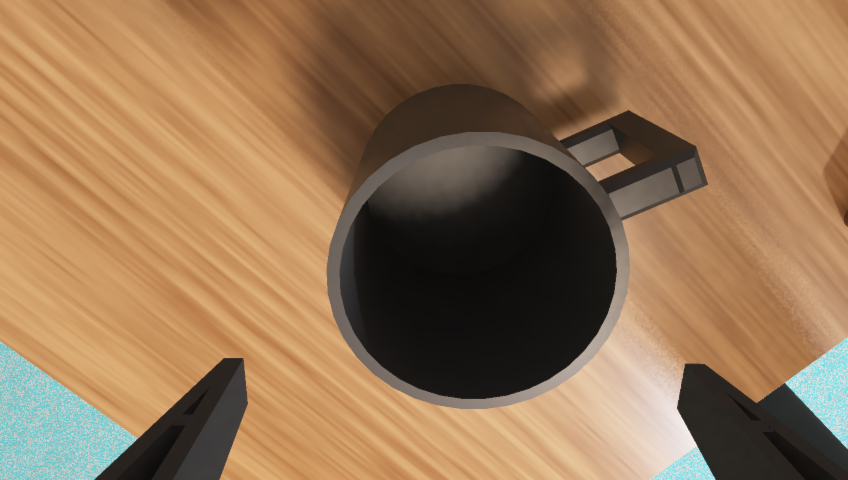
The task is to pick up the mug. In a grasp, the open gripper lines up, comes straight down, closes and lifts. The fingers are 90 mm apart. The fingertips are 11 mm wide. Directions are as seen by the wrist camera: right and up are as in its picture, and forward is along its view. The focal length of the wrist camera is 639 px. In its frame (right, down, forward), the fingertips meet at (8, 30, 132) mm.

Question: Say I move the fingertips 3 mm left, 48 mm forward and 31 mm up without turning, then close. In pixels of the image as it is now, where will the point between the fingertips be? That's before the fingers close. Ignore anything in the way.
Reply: (443, 234)

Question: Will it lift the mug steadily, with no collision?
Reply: No.
